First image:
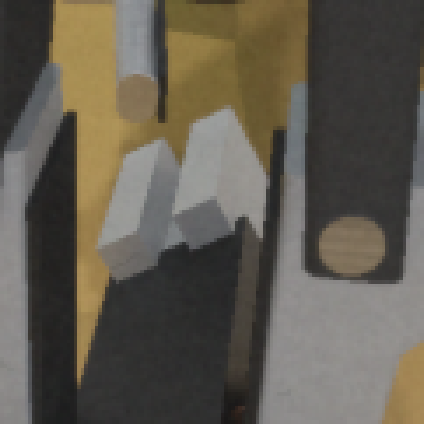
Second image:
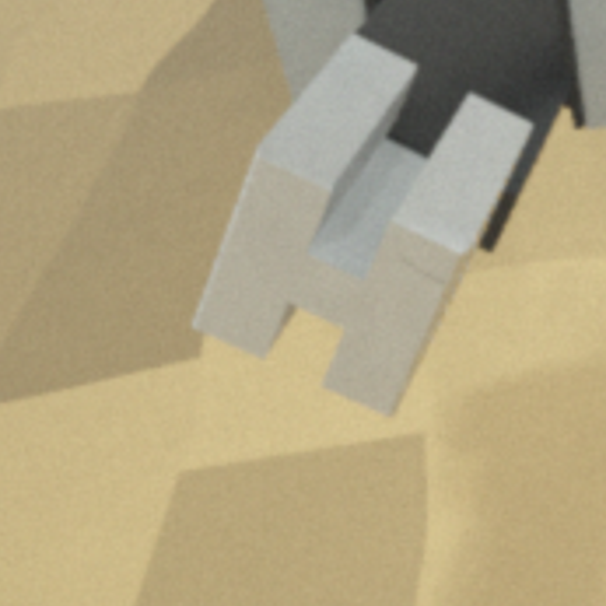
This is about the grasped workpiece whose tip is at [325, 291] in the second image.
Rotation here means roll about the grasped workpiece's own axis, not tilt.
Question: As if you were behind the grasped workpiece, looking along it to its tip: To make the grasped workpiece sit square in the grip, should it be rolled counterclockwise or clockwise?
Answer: clockwise

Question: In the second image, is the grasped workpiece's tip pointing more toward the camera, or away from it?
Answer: toward

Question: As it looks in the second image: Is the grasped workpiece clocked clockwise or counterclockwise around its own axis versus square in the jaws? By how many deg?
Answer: clockwise, 31°
